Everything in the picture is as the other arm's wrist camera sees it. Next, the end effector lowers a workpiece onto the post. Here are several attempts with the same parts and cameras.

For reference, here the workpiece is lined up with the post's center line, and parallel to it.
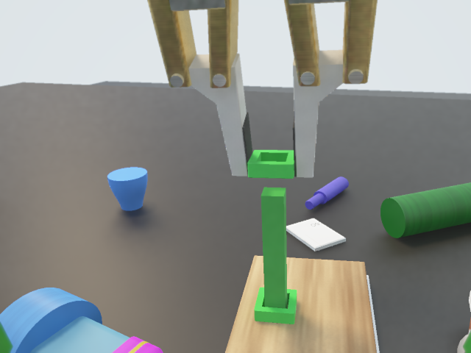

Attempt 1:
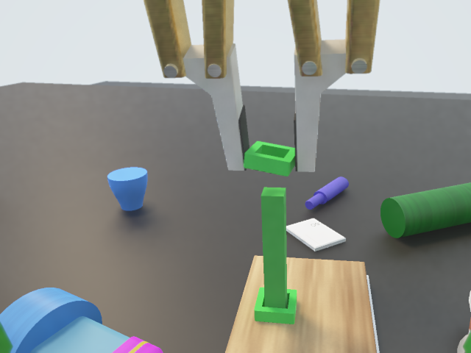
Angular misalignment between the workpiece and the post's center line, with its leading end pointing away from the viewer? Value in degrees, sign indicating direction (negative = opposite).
1.2
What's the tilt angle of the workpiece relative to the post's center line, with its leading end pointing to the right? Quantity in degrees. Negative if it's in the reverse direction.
-8.2
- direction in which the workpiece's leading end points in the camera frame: [-0.09, 0.92, 0.38]
